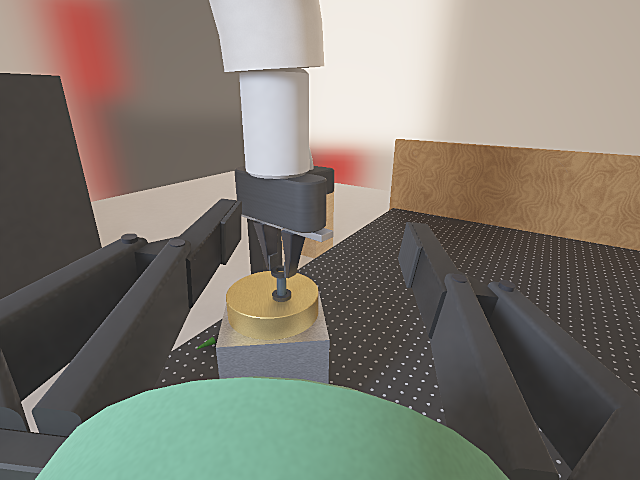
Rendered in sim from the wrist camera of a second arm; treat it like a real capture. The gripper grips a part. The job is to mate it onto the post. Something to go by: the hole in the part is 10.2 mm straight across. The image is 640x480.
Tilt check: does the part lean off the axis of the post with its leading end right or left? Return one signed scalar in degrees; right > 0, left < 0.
0
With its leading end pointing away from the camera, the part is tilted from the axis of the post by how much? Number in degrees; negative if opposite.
0
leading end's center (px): [281, 273]
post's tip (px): [281, 277]
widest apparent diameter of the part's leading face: 20 px
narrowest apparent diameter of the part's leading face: 9 px
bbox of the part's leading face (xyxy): [271, 269, 290, 278]
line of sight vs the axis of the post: 62°
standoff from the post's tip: 4 mm
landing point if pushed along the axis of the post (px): [281, 277]
